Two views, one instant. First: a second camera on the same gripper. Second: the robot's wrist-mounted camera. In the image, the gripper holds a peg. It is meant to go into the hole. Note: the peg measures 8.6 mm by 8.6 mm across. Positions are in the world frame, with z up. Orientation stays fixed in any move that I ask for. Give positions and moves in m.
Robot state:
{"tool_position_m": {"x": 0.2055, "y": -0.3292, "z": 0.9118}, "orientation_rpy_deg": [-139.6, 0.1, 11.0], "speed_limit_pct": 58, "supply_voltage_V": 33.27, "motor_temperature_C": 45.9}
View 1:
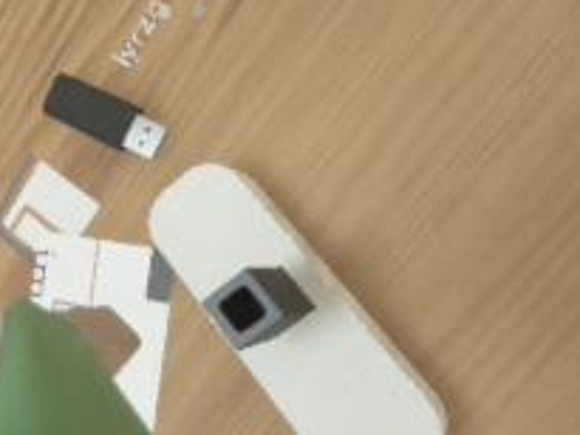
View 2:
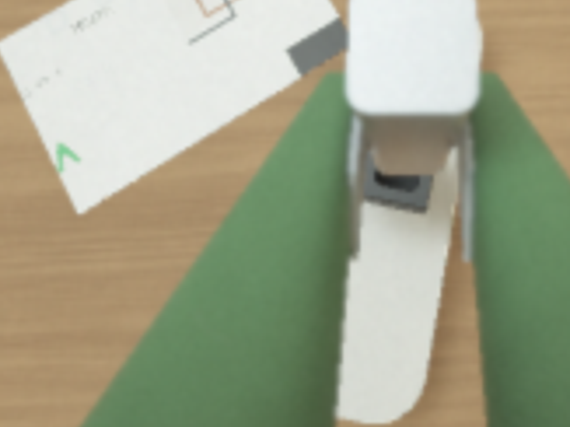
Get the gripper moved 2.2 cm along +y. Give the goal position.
{"x": 0.2055, "y": -0.3072, "z": 0.9118}
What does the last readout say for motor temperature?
45.9 C
